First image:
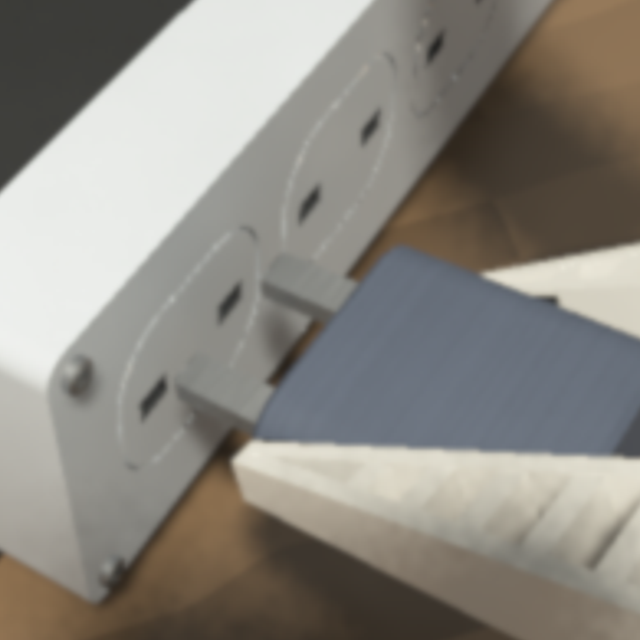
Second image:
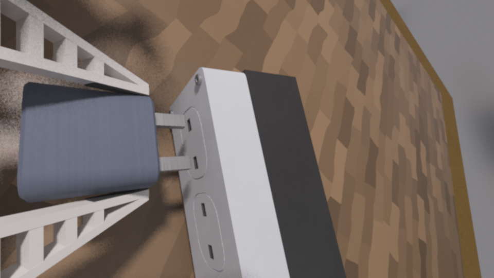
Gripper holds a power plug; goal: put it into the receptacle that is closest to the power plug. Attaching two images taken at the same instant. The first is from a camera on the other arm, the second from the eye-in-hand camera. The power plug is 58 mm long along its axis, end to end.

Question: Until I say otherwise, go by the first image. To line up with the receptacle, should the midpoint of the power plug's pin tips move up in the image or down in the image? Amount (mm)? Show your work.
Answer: Tip at [229, 322], receptacle at [192, 349]
Gap along the axis ≈ 6.4 mm
Pushed straight in, it lands at [192, 306]
Its miss has a component of 39.1 px up in the image
Scale that way ≈ 6.57 px/mm
Offset = 39.1 / 6.57 = 6.0 mm
=> down, 6.0 mm
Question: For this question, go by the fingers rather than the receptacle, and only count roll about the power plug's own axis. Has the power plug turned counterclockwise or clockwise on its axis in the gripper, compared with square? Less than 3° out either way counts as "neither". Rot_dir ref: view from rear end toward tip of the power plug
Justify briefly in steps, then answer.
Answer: Across its tip, its midline runs from [172, 389] to [282, 259]
Square in the fingers, that would run from [170, 367] to [282, 281]
So it's rolled about 18° counterclockwise
=> counterclockwise
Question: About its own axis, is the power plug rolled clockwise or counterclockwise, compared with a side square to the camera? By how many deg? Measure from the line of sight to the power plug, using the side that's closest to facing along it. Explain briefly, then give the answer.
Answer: Across its tip, its midline runs from [172, 389] to [282, 259]
Square to the camera, that would run from [188, 409] to [269, 235]
So it's rolled about 32° clockwise
=> clockwise, 32°
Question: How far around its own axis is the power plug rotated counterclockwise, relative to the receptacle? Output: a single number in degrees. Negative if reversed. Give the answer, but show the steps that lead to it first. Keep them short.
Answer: Across its tip, its midline runs from [172, 389] to [282, 259]
Matched to the receptacle, that would run from [171, 384] to [282, 264]
So it's rolled about 4° counterclockwise
=> 4
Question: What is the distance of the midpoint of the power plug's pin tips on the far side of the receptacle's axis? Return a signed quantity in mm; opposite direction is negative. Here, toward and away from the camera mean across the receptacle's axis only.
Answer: -7.2
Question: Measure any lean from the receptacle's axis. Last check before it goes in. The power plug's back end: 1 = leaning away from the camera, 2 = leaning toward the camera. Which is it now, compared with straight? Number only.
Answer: 2
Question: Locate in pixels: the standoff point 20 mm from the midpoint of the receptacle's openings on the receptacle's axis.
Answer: [306, 401]
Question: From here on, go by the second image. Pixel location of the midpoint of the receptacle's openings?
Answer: [192, 143]
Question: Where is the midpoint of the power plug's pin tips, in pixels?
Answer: [187, 142]
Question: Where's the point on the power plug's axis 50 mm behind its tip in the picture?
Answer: [56, 142]
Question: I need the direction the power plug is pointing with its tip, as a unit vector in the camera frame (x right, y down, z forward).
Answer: [0.77, 0.00, 0.64]
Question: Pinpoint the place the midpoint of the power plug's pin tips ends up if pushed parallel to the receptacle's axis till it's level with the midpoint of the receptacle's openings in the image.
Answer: [198, 141]
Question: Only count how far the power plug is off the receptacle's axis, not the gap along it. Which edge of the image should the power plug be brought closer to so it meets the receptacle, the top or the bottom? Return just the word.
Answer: bottom
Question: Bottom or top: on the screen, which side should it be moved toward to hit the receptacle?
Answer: bottom
